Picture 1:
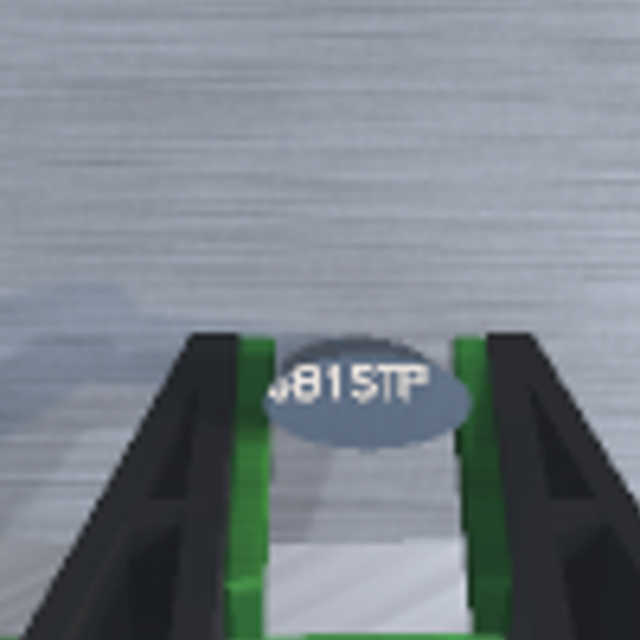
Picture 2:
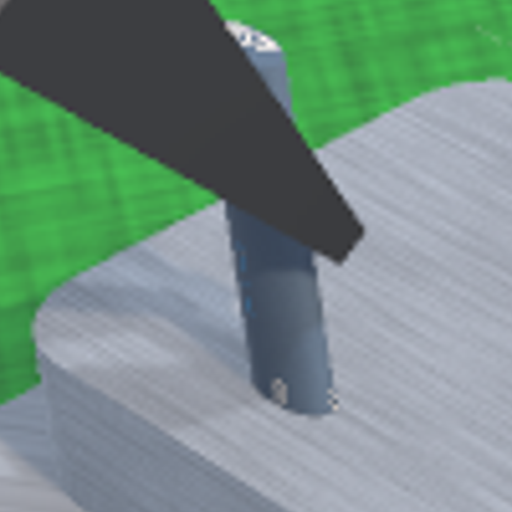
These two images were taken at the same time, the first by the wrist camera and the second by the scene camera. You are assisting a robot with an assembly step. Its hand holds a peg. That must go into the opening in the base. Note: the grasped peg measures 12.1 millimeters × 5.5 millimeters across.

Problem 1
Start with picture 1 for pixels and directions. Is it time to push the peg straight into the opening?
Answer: Yes. It's lined up and straight, so slide it straight in.
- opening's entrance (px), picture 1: (357,373)
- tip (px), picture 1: (358,373)
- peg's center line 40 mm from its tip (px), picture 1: (367,400)
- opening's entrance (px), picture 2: (293,390)
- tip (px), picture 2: (293,389)
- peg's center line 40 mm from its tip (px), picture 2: (244,66)
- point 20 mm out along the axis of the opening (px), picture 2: (271,231)
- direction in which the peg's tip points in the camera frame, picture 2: [0.00, 0.86, 0.50]
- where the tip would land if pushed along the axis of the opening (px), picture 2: (294,390)
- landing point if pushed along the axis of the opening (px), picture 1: (358,373)
